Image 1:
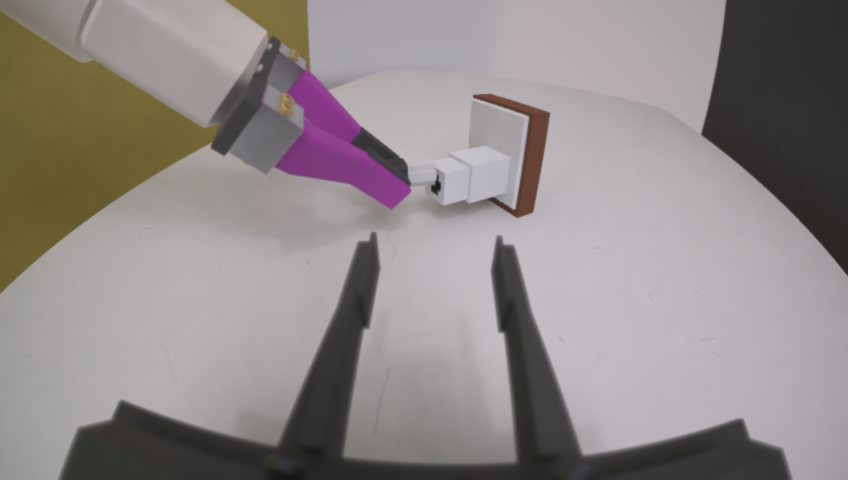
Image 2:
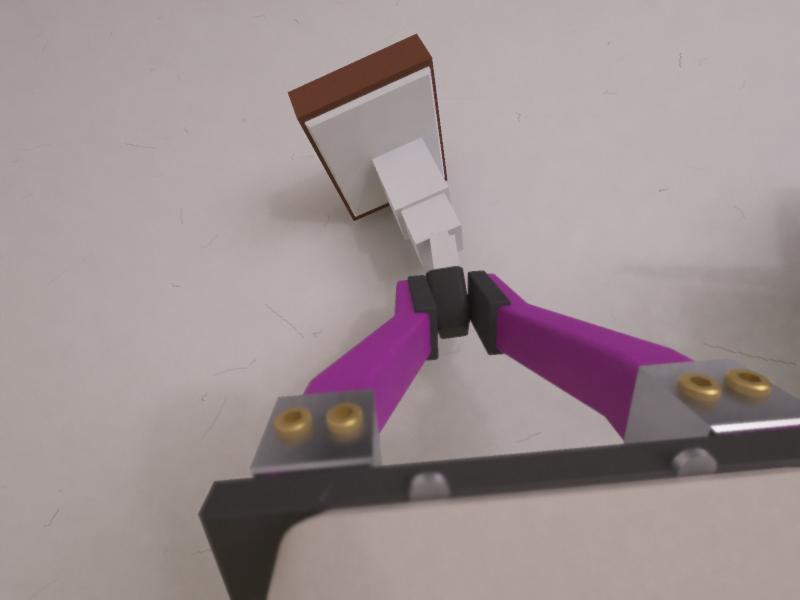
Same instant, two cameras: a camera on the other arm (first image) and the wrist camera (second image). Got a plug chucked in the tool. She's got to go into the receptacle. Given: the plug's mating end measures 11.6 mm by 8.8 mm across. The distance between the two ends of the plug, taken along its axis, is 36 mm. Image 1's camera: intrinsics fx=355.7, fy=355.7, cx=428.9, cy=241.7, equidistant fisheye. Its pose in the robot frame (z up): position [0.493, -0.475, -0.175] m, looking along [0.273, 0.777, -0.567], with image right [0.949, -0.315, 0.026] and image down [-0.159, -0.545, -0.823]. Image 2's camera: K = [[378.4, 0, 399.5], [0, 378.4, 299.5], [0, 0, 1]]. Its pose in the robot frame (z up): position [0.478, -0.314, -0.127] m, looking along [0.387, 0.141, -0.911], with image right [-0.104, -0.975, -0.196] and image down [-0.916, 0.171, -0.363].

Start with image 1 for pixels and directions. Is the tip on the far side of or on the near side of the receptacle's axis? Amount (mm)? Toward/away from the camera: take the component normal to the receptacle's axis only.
Near side, 3.3 mm
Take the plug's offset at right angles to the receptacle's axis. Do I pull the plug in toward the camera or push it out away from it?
Push it out away from the camera, 3.3 mm.
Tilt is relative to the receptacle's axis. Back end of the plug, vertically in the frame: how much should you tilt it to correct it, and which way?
7°, down
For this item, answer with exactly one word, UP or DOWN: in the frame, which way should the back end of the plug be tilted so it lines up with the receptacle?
DOWN
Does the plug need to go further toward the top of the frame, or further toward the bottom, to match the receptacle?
Further toward the bottom
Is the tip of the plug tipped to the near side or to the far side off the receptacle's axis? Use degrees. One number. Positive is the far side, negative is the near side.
-14
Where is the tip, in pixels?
[433, 171]
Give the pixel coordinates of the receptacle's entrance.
[434, 183]
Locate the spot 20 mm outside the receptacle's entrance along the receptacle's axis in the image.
[401, 191]
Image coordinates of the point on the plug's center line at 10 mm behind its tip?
[414, 173]
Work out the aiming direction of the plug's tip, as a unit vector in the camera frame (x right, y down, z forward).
[0.96, -0.16, 0.25]
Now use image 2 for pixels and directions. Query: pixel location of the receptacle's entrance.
[440, 247]
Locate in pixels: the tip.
[440, 240]
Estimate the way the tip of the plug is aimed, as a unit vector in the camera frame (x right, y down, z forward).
[-0.08, -0.92, 0.37]
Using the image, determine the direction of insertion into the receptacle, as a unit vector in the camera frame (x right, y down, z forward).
[-0.34, -0.85, 0.41]
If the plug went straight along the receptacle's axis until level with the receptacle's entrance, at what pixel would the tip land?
[439, 237]
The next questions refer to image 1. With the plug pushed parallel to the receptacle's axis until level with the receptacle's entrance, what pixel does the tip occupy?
[435, 171]
